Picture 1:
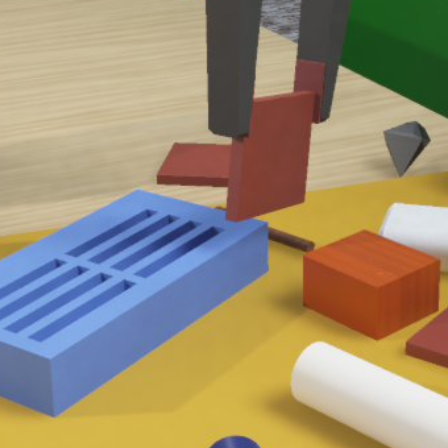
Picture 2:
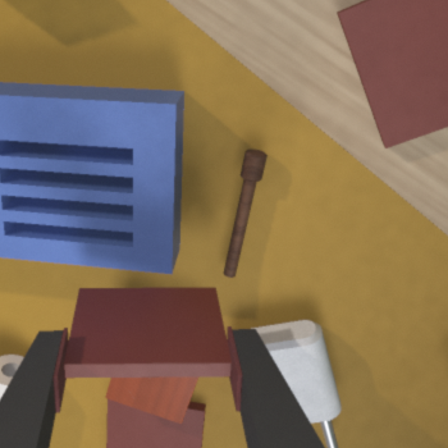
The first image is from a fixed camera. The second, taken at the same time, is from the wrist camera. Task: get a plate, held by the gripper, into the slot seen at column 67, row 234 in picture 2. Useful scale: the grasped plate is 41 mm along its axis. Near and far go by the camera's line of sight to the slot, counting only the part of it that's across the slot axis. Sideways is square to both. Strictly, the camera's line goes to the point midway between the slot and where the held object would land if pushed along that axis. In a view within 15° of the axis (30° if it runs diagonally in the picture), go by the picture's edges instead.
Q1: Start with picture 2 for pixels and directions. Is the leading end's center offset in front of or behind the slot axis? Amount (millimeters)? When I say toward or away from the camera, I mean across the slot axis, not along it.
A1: behind, 1 mm
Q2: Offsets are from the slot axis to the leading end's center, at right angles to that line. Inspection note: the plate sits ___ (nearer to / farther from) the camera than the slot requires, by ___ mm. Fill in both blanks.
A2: Farther from, 1 mm
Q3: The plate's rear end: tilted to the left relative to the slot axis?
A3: no
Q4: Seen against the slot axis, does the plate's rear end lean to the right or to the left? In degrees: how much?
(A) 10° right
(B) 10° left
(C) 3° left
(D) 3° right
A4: A
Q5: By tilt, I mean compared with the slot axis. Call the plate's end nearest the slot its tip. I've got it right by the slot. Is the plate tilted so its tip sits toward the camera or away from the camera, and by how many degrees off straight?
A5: Tip away from the camera, 5°
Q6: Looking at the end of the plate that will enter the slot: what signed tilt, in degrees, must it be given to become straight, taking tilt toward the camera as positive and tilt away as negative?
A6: 5°
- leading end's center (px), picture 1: (266, 211)
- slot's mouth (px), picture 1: (180, 251)
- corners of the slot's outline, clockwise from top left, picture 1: (132, 274), (213, 226), (225, 229), (145, 278)
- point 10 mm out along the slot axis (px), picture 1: (180, 224)
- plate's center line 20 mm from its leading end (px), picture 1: (271, 155)
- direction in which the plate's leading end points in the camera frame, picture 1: [-0.08, 0.98, 0.16]
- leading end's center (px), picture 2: (147, 293)
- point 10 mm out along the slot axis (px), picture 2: (58, 247)
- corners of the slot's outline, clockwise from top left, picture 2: (3, 221), (133, 232), (133, 247), (4, 235)
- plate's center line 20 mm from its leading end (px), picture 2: (147, 327)
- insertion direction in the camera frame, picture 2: [0.18, -0.36, 0.91]
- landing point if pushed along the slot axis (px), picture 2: (151, 282)
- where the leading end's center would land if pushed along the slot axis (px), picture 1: (266, 231)
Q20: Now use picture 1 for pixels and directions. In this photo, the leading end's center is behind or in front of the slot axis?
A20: behind
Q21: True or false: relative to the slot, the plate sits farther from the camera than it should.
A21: True
